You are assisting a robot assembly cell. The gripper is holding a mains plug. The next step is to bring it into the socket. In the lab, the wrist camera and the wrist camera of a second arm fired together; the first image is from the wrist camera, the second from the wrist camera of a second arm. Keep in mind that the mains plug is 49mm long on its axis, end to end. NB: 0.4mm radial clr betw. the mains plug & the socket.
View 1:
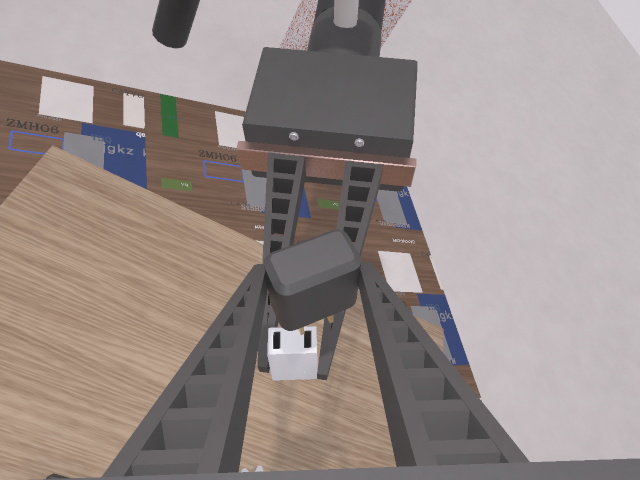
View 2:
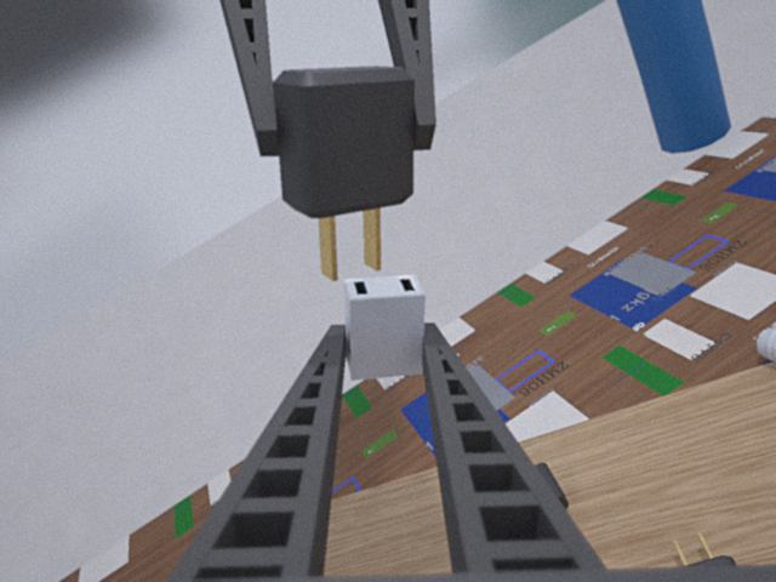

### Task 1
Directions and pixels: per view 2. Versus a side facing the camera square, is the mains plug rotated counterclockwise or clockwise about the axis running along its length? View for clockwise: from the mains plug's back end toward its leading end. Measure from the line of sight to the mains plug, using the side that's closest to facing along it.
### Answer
counterclockwise

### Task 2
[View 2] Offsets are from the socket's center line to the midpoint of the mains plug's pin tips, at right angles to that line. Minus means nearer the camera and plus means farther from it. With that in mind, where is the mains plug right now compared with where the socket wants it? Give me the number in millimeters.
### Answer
-5.2 mm

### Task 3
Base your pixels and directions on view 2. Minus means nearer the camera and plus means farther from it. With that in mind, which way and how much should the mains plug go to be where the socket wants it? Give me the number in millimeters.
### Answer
+5.2 mm

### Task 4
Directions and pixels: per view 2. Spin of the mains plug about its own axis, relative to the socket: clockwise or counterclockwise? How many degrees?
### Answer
counterclockwise, 22 degrees

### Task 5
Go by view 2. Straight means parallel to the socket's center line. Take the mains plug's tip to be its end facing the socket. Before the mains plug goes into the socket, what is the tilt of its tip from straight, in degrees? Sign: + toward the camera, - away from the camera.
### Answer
+5°

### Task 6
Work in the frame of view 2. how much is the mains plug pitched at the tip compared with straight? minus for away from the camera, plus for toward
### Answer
+5°

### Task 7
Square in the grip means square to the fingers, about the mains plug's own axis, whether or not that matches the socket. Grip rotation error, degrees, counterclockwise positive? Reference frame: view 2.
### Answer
+22°

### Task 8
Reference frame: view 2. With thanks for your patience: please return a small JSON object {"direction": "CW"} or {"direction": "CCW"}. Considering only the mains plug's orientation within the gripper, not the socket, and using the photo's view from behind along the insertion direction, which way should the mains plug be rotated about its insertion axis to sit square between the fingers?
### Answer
{"direction": "CW"}

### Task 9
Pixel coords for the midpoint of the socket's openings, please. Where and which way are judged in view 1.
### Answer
(292, 339)

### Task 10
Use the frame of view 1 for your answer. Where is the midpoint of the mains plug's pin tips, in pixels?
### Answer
(314, 322)

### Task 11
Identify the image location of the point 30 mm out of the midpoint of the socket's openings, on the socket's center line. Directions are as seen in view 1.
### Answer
(287, 300)

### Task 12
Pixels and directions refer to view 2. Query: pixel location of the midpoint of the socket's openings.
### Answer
(384, 286)

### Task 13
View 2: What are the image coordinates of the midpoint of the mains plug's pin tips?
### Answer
(351, 272)

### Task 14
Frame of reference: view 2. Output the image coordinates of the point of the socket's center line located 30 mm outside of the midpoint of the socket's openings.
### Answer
(385, 177)

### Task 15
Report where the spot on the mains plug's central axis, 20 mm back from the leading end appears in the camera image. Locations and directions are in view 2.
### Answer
(348, 196)

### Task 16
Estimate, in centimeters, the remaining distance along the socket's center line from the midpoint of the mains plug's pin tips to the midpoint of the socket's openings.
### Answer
0.65 cm

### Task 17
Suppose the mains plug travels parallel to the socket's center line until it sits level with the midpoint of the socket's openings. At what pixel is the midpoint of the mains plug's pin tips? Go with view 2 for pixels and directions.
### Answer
(351, 295)

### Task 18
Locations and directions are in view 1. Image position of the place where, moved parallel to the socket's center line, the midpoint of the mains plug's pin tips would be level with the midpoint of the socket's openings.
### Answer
(314, 330)

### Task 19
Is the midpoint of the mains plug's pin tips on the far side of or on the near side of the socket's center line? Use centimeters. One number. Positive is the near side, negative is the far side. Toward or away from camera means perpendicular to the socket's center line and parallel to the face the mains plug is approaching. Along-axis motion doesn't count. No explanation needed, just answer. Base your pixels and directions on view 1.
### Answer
-0.34

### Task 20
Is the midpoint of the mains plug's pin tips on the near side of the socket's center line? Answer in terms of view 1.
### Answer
no
